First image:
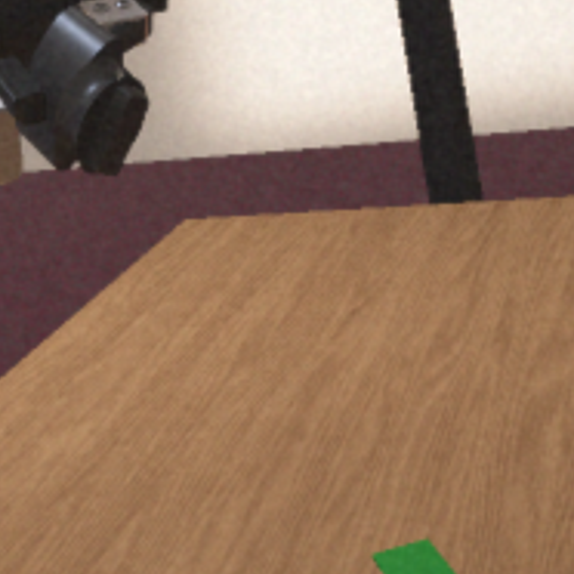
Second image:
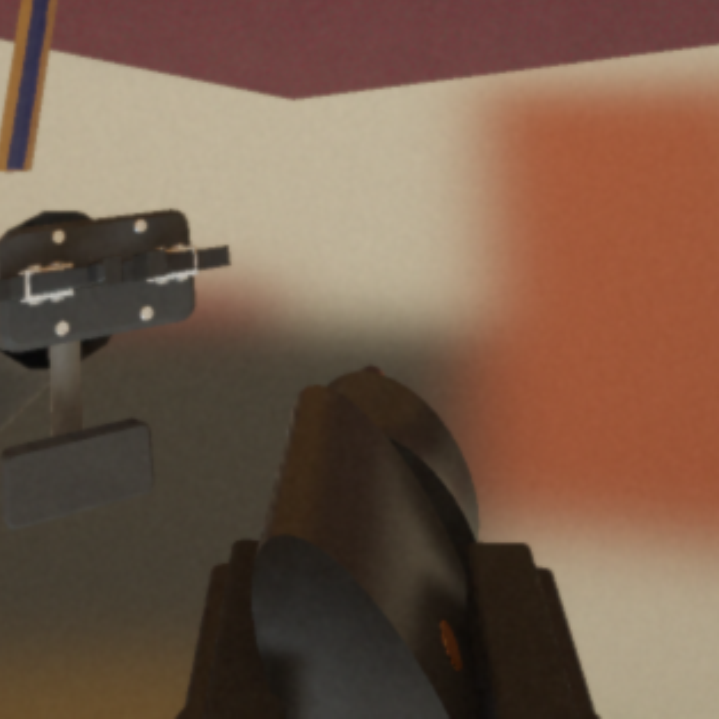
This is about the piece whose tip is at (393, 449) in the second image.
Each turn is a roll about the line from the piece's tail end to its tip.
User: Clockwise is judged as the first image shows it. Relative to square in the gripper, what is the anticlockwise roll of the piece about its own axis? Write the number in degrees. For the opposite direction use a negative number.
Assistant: -27

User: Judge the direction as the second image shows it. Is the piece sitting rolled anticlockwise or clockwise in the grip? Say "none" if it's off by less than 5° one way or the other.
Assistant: Anticlockwise

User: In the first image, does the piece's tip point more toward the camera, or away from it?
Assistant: Toward
